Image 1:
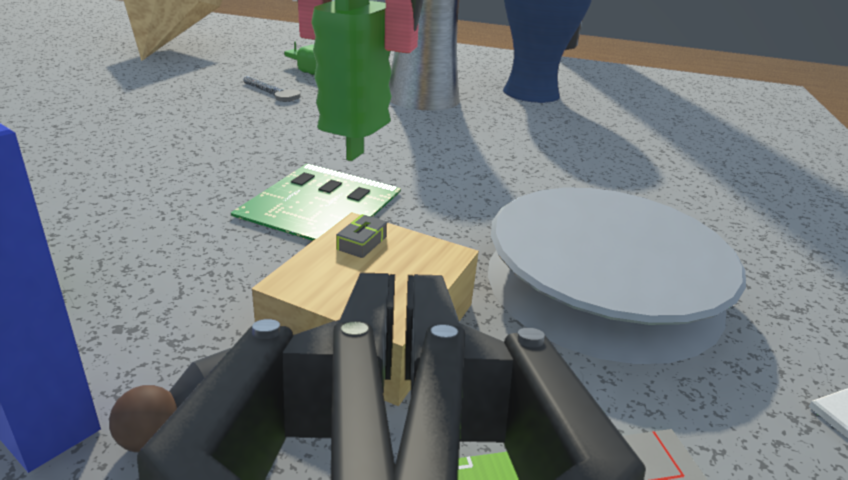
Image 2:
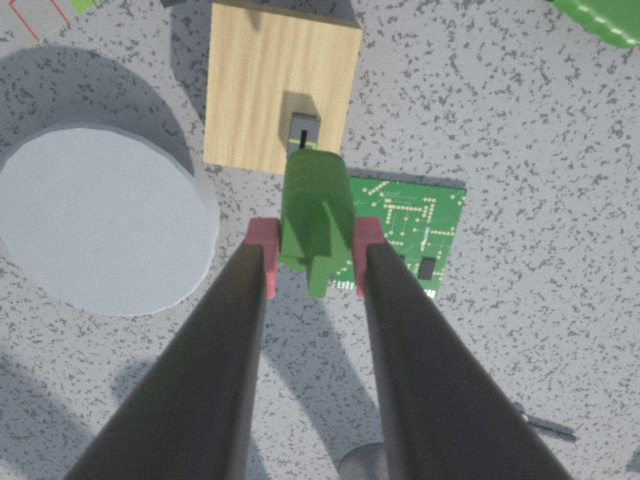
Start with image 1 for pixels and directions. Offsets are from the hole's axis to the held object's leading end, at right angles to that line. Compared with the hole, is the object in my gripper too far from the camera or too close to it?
It's too far from the camera.
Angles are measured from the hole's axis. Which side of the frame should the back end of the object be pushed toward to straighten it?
Right
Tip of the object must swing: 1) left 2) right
1
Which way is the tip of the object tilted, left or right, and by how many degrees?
Right, 2 degrees
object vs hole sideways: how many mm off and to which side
2.4 mm, left
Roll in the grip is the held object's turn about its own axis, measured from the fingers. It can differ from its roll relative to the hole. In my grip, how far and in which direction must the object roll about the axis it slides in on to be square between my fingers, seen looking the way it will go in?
8° counterclockwise
